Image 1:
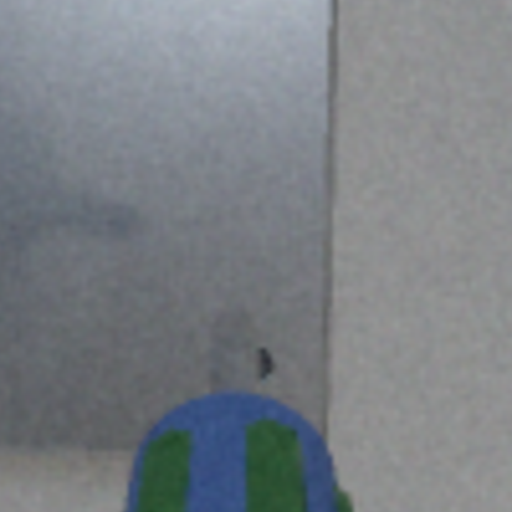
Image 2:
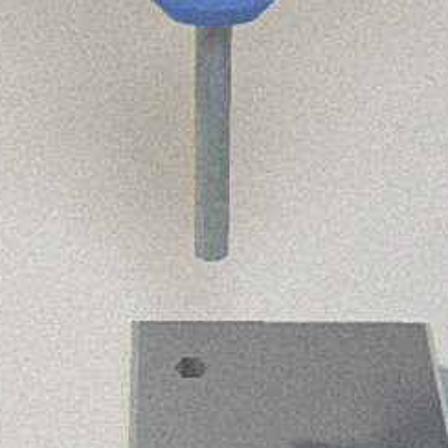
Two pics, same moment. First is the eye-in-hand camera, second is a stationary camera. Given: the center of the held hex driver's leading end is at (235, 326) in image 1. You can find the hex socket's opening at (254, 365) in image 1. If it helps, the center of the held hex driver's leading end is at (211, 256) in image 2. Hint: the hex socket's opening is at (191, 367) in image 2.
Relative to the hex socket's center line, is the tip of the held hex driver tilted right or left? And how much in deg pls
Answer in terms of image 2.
Right, 2°

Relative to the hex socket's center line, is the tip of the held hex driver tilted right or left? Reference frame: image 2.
Right

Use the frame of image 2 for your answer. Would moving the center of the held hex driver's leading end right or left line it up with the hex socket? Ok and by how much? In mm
Left, 3 mm

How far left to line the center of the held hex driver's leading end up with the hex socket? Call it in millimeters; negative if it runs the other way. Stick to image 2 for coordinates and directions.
3

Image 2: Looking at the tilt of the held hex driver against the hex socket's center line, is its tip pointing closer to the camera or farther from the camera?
Closer

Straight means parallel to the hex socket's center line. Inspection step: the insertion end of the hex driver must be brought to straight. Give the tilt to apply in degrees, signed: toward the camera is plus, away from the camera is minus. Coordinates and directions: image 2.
-17°

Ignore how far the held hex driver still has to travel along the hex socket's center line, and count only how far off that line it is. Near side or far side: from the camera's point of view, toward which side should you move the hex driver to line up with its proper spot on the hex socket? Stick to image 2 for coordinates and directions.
Far side

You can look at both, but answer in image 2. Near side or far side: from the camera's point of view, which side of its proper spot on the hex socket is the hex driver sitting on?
Near side
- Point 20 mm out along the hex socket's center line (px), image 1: (254, 379)
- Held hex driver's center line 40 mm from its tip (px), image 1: (233, 480)
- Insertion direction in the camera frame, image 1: [0.00, -0.01, 1.00]
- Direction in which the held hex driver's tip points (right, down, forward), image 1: [-0.01, -0.31, 0.95]
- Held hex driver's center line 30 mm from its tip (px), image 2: (213, 71)
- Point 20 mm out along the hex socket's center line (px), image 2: (193, 282)
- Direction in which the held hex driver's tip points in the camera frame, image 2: [0.01, 0.91, 0.41]
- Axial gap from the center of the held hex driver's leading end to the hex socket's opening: 32 mm
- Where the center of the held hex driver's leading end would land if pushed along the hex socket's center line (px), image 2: (205, 397)
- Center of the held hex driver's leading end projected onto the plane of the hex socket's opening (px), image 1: (237, 313)

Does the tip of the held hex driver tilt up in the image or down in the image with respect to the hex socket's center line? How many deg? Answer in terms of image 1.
Up, 17°

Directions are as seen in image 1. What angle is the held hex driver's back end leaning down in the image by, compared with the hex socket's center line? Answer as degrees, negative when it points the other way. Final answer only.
17
